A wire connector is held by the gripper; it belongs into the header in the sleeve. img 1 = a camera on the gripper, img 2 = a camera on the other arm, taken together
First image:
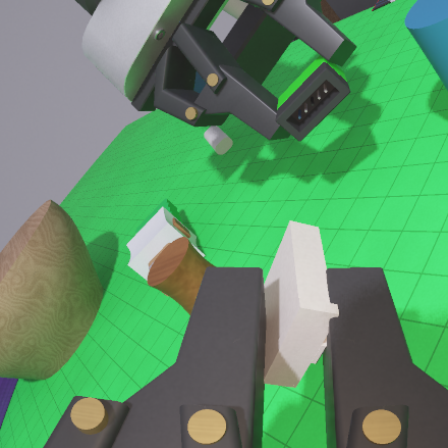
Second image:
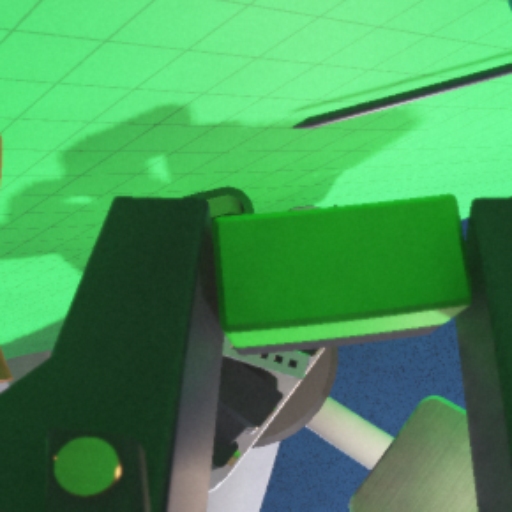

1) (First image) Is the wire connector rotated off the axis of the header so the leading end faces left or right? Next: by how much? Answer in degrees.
4.6° left
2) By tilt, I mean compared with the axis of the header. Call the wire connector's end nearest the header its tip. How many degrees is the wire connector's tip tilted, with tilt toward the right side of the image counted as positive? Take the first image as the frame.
-4.6°
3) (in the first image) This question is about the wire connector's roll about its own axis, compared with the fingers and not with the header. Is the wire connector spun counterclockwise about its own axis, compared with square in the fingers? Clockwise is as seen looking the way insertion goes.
No
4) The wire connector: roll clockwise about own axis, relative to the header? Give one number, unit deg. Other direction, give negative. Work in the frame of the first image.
-23.7
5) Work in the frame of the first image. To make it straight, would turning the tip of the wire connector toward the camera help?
No
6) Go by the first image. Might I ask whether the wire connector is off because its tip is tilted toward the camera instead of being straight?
Yes
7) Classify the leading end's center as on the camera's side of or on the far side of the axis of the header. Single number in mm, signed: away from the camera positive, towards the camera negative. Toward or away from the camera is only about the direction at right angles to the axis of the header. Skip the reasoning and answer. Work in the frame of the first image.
7.6
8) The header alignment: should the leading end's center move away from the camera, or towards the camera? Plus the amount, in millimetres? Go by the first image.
7.6 mm towards
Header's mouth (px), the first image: (312, 106)
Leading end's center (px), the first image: (288, 259)
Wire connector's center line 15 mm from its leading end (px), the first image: (294, 317)
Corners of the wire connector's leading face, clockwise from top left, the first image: (289, 219), (318, 226), (287, 294), (261, 289)
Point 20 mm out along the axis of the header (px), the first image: (314, 129)
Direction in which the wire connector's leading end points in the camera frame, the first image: [-0.09, -0.52, 0.85]
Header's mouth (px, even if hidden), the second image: (330, 301)
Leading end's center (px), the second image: (264, 354)
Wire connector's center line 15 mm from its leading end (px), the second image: (266, 353)
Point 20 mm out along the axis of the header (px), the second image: (323, 322)
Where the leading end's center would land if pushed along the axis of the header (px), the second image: (248, 304)
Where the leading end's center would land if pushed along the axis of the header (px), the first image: (293, 129)
